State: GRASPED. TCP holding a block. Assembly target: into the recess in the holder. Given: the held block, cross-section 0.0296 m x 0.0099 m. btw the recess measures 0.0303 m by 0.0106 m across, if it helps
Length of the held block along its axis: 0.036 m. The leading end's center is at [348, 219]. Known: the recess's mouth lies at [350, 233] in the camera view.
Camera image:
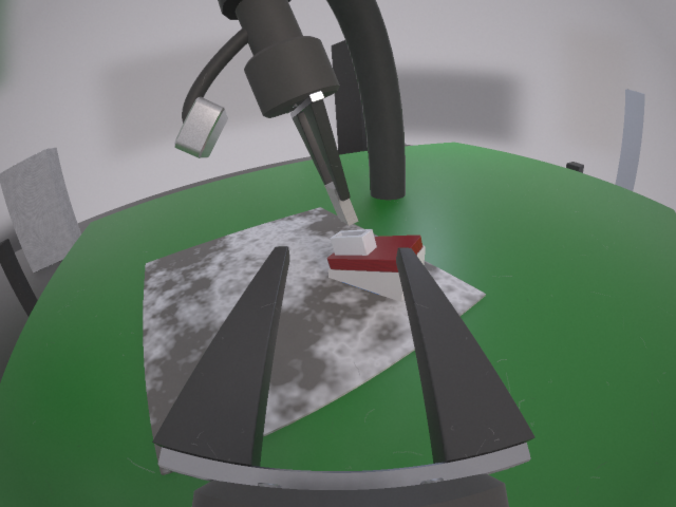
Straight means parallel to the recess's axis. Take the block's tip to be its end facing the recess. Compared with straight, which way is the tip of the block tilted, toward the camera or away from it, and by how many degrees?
Away from the camera, 8°
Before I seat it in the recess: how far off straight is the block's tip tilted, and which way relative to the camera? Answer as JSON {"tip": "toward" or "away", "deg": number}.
{"tip": "away", "deg": 8}
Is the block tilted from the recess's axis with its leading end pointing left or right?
Right
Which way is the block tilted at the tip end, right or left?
Right
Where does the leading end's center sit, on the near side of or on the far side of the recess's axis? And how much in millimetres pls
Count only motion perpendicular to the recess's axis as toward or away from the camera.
Hard to tell from this view: somewhere between 11.0 mm to the near side and 5.0 mm to the far side. I'd look again from closer, or from another side.
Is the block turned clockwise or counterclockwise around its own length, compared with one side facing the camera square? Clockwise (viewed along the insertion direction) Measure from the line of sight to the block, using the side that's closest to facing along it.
Counterclockwise
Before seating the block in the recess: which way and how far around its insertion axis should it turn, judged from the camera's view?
counterclockwise 37°
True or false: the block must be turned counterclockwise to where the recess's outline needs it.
True
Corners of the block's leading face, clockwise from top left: [338, 218], [347, 213], [358, 221], [348, 225]
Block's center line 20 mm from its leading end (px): [340, 200]
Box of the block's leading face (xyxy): [338, 213, 358, 225]
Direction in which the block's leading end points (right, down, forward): [0.37, 0.82, 0.45]
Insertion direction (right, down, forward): [0.27, 0.90, 0.33]
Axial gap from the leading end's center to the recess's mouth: 14.0 mm
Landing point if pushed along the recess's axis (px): [351, 233]
